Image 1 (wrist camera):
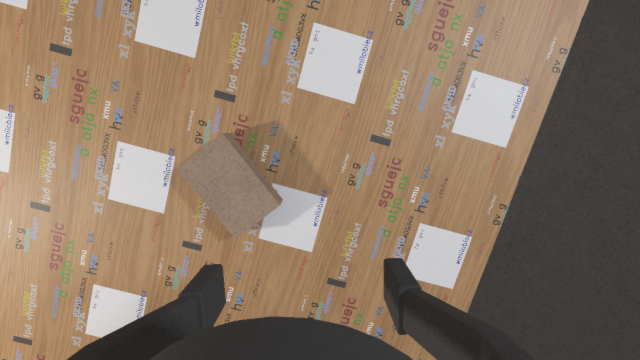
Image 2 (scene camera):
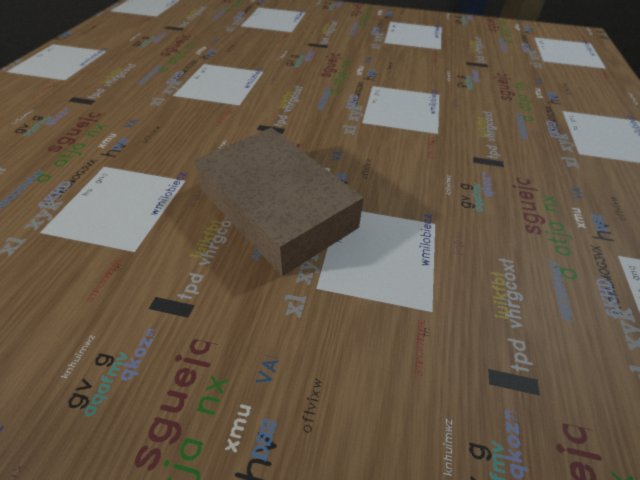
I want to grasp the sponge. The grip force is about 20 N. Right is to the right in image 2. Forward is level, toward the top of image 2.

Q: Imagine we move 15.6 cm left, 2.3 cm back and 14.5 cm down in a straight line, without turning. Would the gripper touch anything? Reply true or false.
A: false
